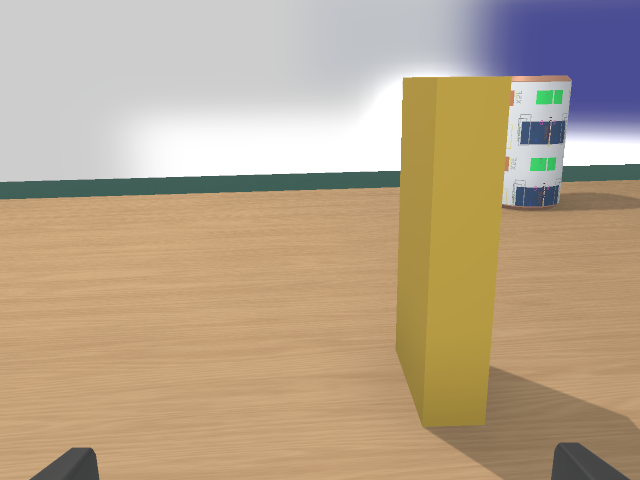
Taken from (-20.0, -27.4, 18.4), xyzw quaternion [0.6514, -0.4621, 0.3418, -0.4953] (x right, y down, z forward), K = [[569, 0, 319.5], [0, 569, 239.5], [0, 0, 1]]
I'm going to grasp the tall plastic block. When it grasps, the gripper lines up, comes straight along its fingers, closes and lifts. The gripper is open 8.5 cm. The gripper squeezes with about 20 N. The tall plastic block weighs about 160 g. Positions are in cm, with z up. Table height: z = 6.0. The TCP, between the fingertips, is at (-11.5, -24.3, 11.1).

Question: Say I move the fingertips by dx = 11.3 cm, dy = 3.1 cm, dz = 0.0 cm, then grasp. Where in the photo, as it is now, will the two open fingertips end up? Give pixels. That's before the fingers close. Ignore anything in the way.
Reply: (235, 274) and (456, 271)

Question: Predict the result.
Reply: A finger hits the tall plastic block on the way in.
